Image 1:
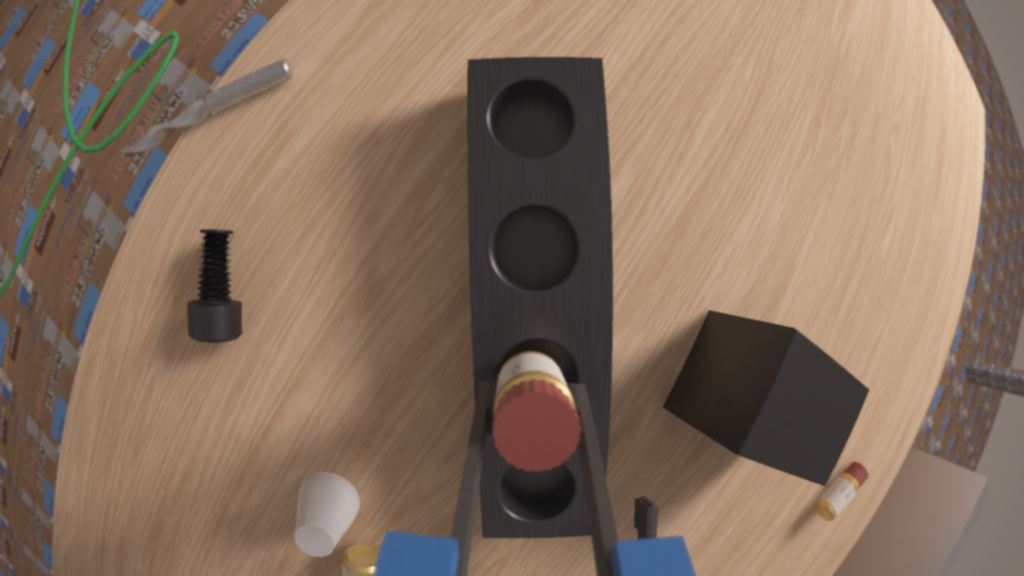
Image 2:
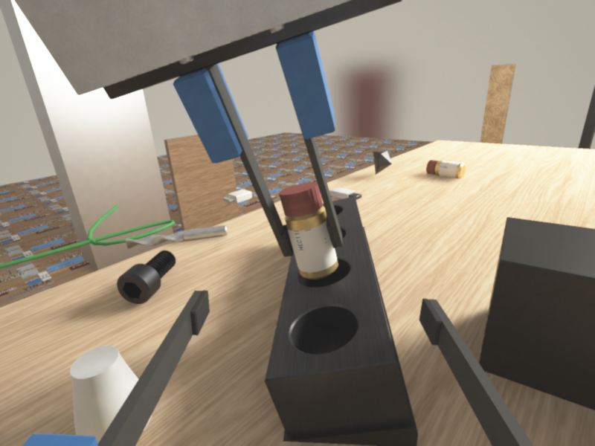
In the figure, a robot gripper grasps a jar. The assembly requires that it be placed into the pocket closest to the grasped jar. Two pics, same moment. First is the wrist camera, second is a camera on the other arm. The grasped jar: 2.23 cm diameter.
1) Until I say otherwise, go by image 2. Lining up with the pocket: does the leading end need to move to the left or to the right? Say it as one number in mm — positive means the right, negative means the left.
2

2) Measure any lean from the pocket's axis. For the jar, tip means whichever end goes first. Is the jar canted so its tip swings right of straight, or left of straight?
Left

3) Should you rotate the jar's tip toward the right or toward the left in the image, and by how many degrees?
Toward the right, 2°

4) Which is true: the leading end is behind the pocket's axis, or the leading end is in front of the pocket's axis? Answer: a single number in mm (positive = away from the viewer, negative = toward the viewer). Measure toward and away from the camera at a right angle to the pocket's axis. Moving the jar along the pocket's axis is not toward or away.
0

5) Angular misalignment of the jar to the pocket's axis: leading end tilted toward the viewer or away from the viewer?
Toward

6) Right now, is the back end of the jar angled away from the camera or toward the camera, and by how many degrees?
Away from the camera, 2 degrees

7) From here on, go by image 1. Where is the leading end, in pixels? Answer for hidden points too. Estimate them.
(530, 381)

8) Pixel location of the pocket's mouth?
(537, 380)

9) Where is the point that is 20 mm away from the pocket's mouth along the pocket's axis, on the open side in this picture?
(539, 400)

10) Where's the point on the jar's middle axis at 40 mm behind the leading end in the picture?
(535, 419)

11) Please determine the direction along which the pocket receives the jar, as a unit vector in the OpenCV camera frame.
[0.03, -0.08, 1.00]

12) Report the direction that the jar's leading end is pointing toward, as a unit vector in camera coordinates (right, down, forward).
[0.01, -0.04, 1.00]

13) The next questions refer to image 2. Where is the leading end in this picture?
(319, 270)

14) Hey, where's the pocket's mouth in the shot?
(324, 270)

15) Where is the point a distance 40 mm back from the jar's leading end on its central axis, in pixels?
(302, 205)

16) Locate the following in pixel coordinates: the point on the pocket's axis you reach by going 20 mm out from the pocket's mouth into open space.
(315, 240)

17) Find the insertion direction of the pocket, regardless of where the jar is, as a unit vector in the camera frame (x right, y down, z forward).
[0.27, 0.90, 0.34]

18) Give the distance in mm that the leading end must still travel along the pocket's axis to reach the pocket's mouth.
1 mm

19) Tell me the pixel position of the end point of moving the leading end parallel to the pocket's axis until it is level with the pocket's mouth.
(319, 271)

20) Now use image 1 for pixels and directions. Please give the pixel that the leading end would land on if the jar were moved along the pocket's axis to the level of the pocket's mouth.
(530, 380)

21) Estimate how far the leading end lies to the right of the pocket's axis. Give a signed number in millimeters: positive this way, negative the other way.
-2

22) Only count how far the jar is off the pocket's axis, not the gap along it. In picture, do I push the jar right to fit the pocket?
Yes
